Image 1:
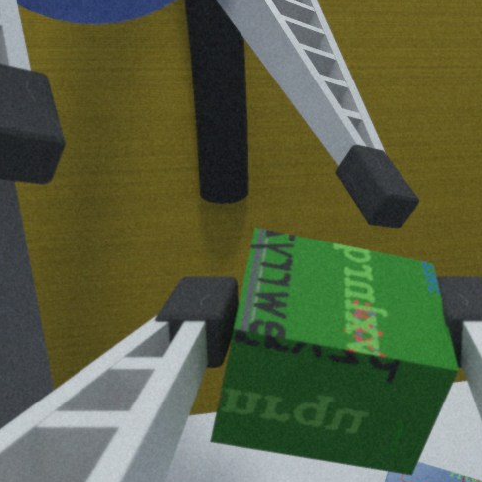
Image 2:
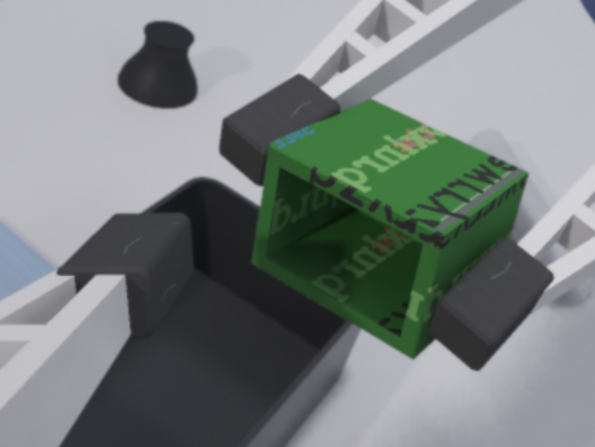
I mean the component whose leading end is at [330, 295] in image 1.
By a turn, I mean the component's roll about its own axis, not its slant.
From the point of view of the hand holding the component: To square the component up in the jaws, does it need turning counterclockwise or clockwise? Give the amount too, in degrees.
counterclockwise, 14 degrees
